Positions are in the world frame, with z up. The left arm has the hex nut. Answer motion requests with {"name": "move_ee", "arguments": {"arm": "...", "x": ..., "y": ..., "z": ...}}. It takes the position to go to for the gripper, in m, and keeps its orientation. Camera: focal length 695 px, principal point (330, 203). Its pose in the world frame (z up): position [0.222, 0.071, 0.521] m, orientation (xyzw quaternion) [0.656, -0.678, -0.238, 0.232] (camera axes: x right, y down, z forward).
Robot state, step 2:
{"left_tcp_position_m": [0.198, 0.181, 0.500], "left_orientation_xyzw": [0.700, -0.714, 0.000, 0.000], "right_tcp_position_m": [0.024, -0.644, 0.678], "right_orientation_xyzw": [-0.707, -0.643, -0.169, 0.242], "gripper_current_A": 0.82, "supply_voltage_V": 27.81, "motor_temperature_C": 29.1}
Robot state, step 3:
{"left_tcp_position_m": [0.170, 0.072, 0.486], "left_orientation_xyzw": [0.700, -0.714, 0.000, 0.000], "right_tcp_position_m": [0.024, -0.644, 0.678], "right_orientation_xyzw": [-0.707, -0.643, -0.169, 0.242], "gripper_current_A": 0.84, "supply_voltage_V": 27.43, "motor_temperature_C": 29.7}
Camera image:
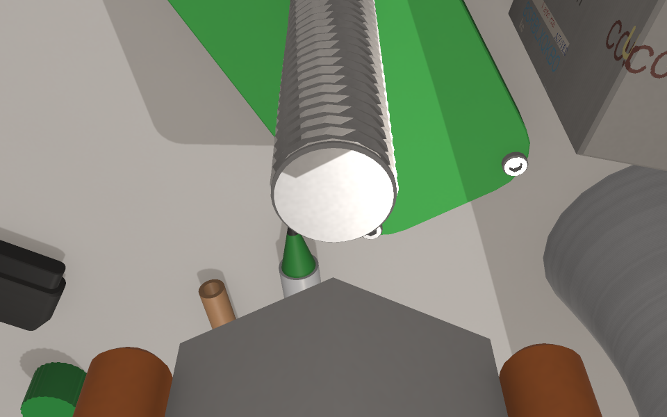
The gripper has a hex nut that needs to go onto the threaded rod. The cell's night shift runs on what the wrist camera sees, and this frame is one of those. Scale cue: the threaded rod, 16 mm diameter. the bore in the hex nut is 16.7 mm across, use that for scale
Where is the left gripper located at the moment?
[0.170, 0.072, 0.486]

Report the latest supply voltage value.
27.43 V
